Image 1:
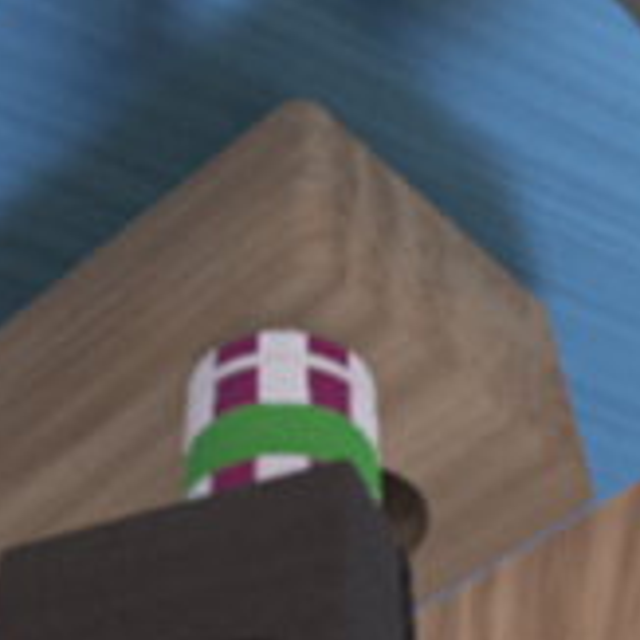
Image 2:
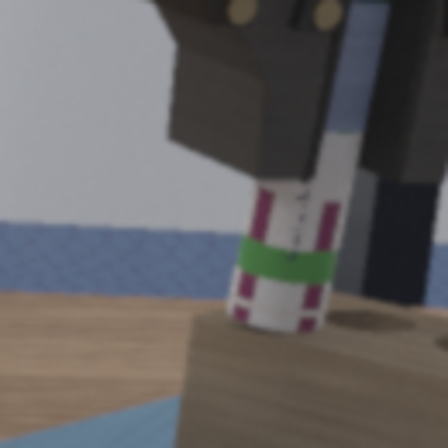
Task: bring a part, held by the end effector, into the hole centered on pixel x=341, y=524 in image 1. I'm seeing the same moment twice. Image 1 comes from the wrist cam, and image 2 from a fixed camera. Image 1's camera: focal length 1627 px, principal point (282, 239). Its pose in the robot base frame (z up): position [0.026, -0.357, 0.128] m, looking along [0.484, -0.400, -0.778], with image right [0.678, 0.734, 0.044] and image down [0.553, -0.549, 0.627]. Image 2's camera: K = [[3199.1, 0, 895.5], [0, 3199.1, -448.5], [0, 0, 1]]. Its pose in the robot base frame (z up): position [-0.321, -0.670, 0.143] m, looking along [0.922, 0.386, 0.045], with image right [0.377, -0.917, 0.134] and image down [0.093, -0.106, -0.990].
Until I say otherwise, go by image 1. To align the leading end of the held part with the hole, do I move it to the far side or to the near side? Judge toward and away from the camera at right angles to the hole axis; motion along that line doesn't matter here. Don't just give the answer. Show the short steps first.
Image 1: tip at (281, 393), hole at (341, 524)
Image 2: tip at (274, 320), hole at (368, 320)
Let g be the gap along the axis, d the offset away from image 1's camera, and s the offset to the right in image 1
s ≈ -3.9 mm
In image 1 it looks -10.3 mm out along the axis: 0.75 g + 0.66 d + 0.01 s = -10.3
In image 2 it looks -13.9 mm across the axis (right is positive): 0.93 d - 0.36 s = -13.9
Solving: g = 0.8 mm, d = -16.5 mm
=> Far side

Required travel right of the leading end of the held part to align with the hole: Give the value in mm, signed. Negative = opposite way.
3.9

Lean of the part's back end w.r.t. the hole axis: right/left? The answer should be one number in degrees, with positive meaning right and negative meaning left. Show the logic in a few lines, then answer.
Tip at (281, 393)
10 mm back along its center line: (281, 495)
If it were straight, that would be at (287, 490)
The difference has a component of 6.6 px left
At about 13.82 px/mm, that's 6.6 / 13.82 = 0.5 mm
Its back end leans asin(0.5 / 10) = 3° that way, so its tip points right
=> -3

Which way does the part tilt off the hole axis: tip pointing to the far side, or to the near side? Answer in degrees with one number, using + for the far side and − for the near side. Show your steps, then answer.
If it were straight, the part would be seen about 44° from end-on
It's seen about 47° from end-on
Its back end leans 47 - 44 = 3° to the far side, so its tip points to the near side
=> -3
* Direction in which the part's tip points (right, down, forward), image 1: [0.00, -0.67, 0.74]
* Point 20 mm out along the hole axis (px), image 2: (387, 189)
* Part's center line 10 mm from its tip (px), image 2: (287, 254)
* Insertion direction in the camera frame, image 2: [-0.13, 0.99, -0.04]
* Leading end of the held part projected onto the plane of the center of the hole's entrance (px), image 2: (273, 324)
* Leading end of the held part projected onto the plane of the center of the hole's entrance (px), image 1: (281, 387)
